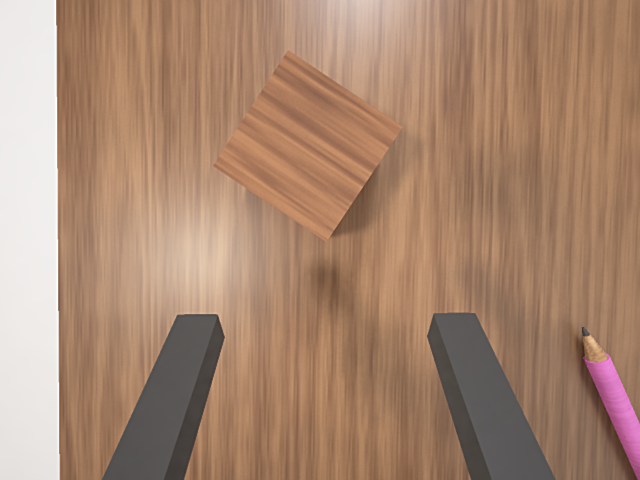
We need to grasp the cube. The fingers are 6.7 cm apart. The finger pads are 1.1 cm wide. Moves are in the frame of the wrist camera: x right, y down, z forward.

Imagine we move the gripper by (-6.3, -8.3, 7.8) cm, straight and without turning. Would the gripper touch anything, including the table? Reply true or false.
true

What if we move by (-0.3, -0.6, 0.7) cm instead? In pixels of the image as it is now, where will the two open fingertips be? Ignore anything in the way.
(220, 299) and (413, 298)

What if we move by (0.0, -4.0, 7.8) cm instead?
(263, 216) and (382, 215)

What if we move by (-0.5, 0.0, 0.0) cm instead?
(208, 322) and (414, 321)

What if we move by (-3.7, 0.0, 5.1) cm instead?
(176, 295) and (315, 295)

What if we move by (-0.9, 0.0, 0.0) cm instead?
(195, 323) and (400, 322)
